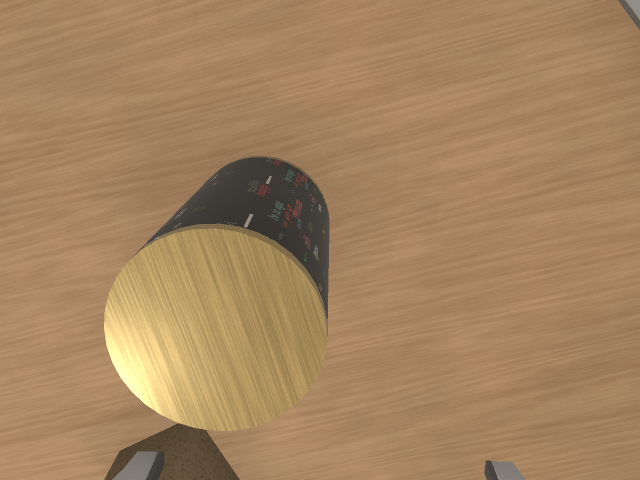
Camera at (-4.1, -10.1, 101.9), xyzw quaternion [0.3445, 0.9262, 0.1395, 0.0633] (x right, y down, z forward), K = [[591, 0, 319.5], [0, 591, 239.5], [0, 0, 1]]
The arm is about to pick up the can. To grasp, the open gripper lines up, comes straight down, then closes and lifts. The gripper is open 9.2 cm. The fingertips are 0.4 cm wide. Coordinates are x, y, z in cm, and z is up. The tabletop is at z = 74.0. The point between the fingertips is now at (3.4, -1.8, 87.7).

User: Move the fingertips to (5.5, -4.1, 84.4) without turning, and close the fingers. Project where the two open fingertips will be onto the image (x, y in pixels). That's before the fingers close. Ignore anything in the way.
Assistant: (101, 383) and (371, 390)

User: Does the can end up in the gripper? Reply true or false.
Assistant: false

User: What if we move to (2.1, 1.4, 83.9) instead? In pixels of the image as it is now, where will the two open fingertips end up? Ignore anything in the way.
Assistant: (284, 426) and (544, 433)

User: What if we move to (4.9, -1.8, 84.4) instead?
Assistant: (160, 418) and (425, 425)

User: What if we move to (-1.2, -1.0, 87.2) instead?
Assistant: (303, 377) and (632, 385)
